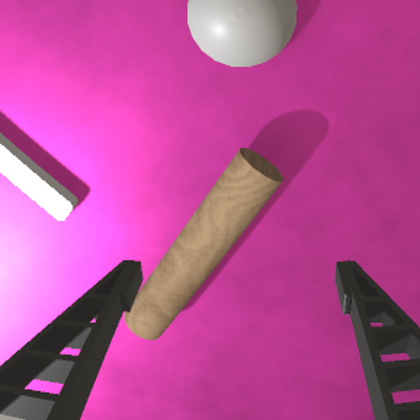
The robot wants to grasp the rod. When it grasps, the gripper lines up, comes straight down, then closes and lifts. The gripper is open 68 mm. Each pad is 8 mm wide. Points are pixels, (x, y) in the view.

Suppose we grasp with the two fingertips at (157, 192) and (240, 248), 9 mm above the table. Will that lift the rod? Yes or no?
Yes
